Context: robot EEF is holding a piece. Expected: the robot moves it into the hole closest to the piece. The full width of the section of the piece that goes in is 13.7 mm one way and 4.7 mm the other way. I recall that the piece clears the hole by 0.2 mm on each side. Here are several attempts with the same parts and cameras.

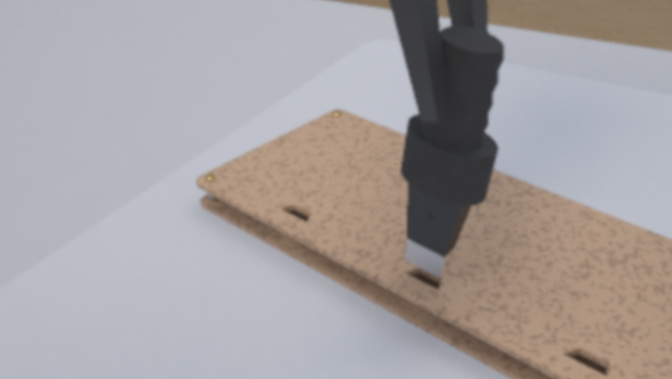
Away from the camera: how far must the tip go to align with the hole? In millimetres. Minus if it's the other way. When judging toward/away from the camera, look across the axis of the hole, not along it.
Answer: 0.1

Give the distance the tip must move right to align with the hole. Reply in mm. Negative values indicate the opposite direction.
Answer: 0.1

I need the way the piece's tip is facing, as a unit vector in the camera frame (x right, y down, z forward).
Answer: [-0.13, 0.71, 0.69]

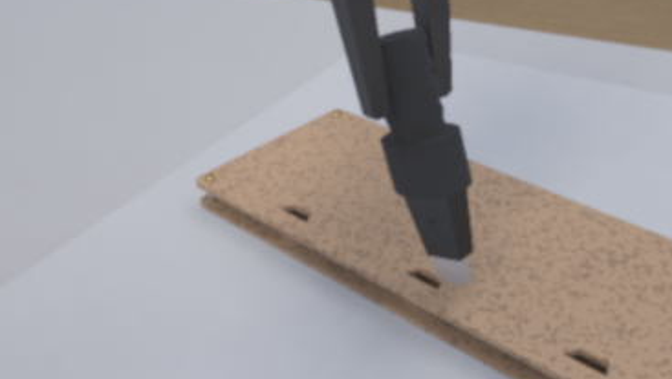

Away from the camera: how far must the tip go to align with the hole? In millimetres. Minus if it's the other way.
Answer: 6.9

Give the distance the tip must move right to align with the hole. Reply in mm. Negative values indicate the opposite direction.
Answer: -10.0

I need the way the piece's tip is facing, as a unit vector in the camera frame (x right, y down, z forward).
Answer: [0.26, 0.84, 0.48]

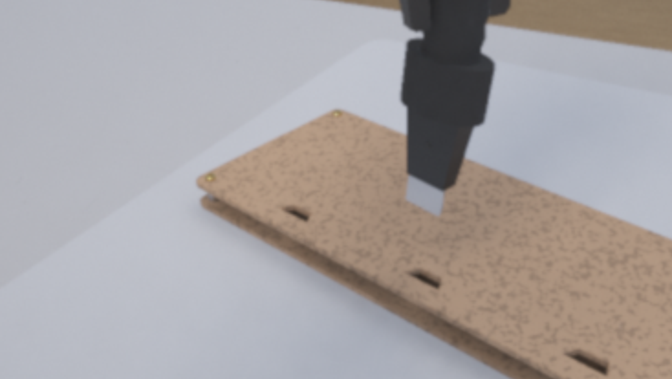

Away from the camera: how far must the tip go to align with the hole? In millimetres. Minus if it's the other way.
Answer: -6.9

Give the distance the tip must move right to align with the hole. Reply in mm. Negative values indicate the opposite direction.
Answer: 0.2

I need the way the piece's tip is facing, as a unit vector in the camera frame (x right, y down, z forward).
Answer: [-0.11, 0.77, 0.63]

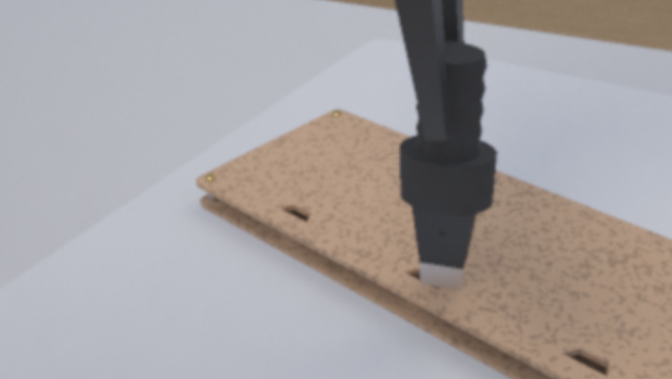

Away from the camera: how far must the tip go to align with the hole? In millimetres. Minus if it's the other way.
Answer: 4.3

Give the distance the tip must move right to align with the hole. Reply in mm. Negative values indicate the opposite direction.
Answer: -5.4

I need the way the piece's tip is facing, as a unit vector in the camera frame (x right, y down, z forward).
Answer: [0.01, 0.75, 0.66]

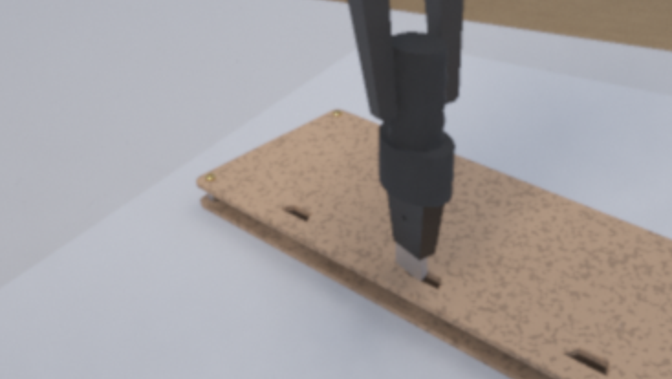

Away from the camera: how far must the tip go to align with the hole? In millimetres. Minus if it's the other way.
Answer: -3.3

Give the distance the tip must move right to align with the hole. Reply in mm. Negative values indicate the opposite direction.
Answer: 4.1

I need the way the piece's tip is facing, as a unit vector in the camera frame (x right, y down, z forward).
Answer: [0.00, 0.75, 0.66]

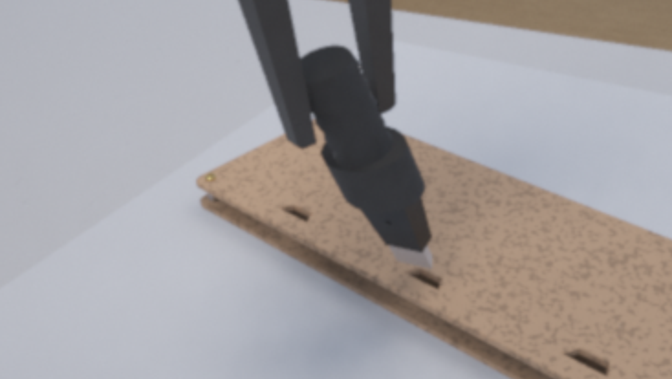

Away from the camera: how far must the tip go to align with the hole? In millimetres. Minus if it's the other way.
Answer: 0.7

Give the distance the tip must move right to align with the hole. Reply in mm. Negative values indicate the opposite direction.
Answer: 2.7

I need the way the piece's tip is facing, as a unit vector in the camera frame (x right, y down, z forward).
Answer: [0.34, 0.58, 0.74]
